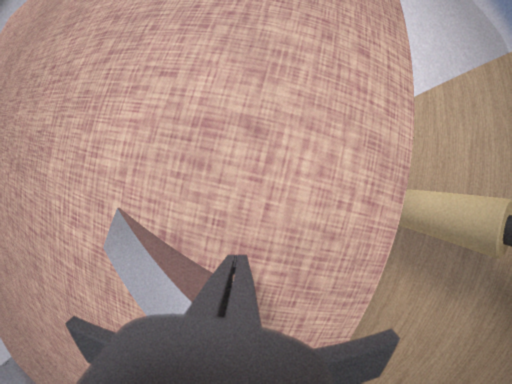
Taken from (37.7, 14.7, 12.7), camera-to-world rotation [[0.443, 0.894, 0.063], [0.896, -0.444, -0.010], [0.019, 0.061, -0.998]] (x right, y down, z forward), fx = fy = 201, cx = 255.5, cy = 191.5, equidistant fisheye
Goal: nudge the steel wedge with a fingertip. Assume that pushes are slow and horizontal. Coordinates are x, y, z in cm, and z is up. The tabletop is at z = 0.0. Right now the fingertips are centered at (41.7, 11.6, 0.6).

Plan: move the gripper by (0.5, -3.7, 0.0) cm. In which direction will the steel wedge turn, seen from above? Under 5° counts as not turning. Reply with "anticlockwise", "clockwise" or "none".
clockwise

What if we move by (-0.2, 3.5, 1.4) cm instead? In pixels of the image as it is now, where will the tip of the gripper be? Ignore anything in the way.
(290, 237)

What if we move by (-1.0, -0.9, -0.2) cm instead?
(218, 249)
